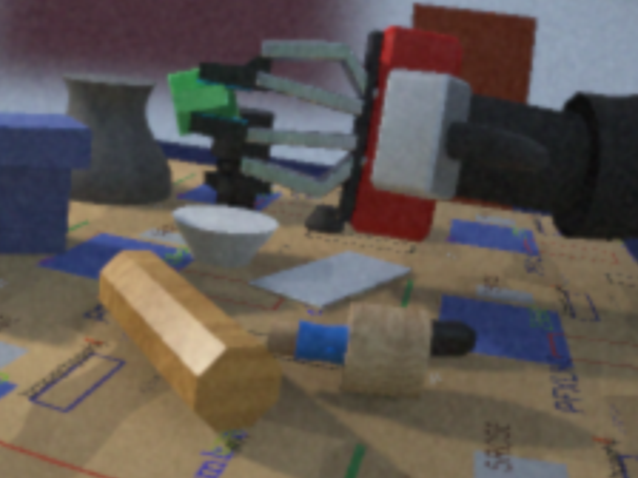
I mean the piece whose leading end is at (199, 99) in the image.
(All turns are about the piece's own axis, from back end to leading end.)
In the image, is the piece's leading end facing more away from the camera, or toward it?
toward

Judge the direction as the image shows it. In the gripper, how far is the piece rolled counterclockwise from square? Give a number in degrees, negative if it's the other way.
20
